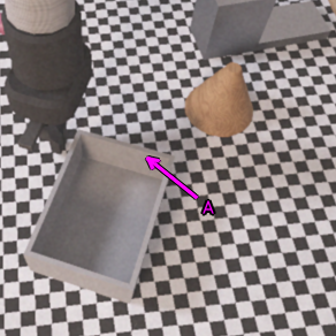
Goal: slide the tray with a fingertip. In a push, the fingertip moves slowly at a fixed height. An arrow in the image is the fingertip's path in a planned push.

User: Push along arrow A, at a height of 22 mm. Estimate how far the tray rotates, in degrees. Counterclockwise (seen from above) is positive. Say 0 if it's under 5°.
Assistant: 19
